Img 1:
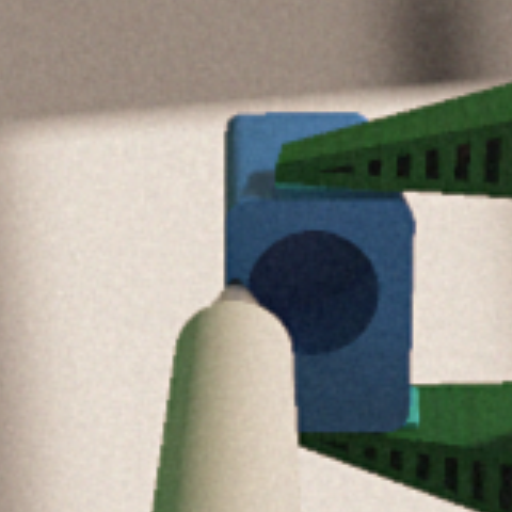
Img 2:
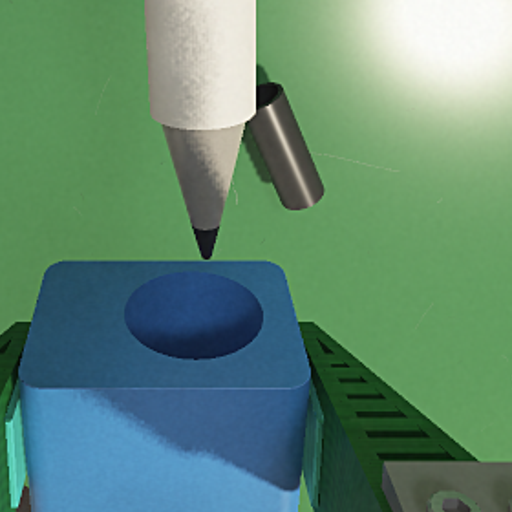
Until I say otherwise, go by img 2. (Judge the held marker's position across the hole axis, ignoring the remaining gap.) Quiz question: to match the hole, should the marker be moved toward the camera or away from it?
Toward it
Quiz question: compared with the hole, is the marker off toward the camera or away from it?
Away from it
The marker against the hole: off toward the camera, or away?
away
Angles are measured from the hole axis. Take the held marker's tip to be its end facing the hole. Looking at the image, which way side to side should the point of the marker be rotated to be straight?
Left
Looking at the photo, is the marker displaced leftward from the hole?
No
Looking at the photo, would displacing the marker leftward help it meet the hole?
Yes
